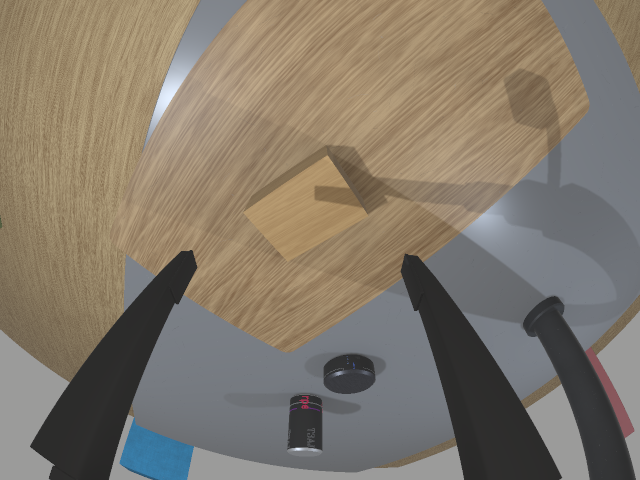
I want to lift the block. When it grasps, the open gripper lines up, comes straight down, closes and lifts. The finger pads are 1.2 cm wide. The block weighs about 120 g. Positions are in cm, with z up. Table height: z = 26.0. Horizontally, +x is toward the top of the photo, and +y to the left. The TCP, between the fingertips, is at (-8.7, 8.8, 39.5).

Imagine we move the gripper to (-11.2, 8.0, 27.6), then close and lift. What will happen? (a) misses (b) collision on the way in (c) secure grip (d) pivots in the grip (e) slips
b

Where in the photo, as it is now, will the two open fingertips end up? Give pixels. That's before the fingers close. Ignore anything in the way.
(256, 204) and (373, 206)

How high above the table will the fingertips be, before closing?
1.6 cm
